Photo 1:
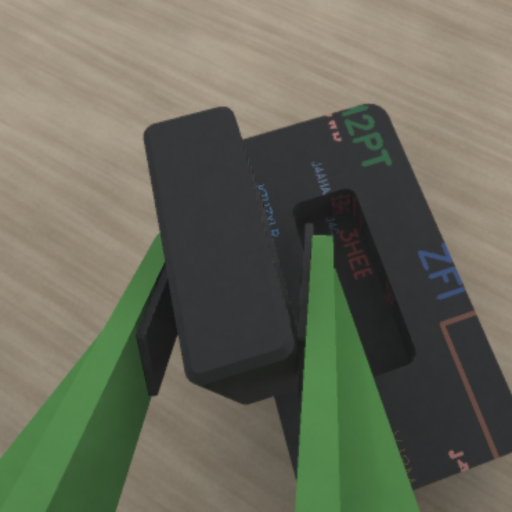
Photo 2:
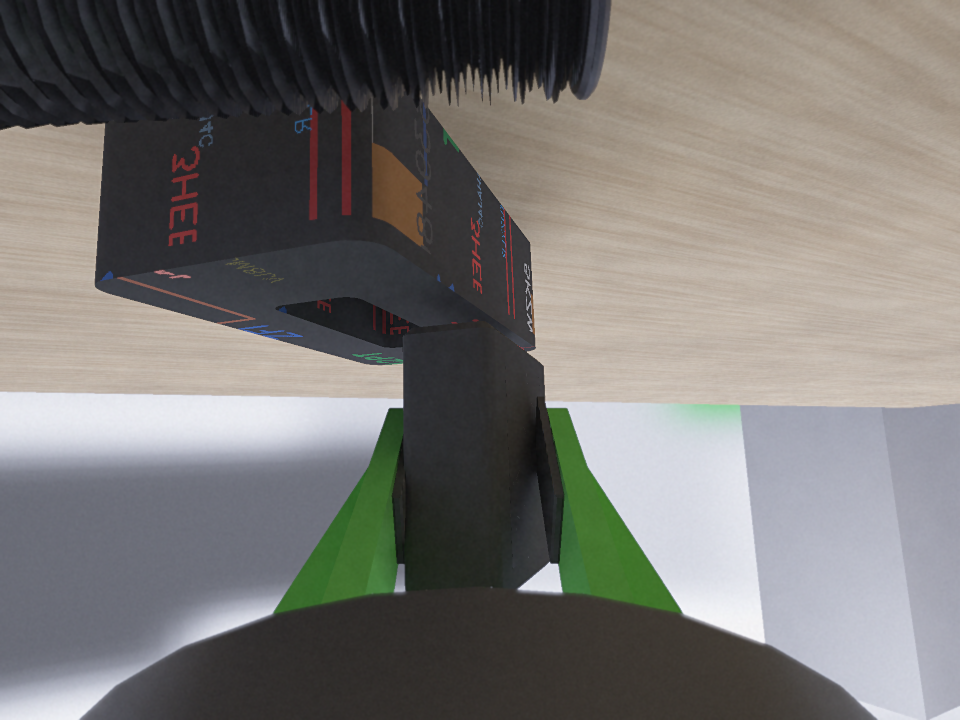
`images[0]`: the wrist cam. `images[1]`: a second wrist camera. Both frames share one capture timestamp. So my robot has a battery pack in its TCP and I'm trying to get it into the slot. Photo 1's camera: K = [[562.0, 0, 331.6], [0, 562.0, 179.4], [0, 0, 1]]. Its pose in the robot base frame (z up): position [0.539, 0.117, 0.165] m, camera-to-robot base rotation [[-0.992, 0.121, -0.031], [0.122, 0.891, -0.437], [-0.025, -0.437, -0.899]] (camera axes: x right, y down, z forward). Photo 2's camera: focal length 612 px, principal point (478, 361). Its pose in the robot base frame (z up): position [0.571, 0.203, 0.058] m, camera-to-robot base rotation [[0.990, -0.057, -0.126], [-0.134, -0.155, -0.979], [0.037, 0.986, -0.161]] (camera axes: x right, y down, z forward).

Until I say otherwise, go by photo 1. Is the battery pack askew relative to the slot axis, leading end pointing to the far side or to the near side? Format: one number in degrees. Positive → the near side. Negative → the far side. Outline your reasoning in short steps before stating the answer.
If it were straight, the battery pack would be seen about 17° from end-on
It's seen about 16° from end-on
Its back end leans 17 - 16 = 1° to the near side, so its leading end points to the far side
So: -1
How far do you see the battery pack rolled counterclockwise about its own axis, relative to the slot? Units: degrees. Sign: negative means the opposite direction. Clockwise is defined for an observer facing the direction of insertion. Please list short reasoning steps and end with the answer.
Across its leading end, its midline runs from (223, 304) to (280, 287)
Matched to the slot, that would run from (223, 304) to (279, 286)
So it's rolled about 1° clockwise
So: -1
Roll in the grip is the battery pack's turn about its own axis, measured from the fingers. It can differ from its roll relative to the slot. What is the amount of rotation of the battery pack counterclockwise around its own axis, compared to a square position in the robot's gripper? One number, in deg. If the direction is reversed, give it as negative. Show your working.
Across its leading end, its midline runs from (223, 304) to (280, 287)
Square in the fingers, that would run from (222, 295) to (280, 295)
So it's rolled about 17° counterclockwise
So: 17
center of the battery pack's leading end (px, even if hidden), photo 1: (251, 295)
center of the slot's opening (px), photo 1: (350, 278)
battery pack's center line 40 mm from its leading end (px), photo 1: (217, 238)
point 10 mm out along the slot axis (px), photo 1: (350, 266)
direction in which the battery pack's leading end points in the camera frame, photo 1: [0.02, 0.43, 0.90]
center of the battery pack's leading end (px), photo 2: (483, 346)
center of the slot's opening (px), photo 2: (373, 327)
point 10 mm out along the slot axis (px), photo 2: (374, 373)
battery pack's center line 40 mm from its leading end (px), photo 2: (489, 551)
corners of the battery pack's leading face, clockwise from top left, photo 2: (409, 328), (484, 320), (538, 360), (482, 365)
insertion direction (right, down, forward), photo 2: [-0.04, -0.99, 0.16]
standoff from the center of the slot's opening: 6.3 mm
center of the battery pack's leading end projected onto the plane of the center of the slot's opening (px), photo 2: (481, 316)
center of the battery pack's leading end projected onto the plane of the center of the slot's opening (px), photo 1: (255, 302)
